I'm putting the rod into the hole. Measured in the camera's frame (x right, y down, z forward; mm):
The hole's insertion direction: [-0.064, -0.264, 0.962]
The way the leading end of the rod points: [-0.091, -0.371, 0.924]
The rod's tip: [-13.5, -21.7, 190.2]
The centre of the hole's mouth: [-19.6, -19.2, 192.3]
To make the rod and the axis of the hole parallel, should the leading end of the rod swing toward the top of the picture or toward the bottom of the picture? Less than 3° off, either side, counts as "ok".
down

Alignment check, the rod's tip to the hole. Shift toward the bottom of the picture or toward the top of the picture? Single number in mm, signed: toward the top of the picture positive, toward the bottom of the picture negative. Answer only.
-3.0

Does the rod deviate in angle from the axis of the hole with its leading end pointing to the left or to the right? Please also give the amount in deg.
2° left

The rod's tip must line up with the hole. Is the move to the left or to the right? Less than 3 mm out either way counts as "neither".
left
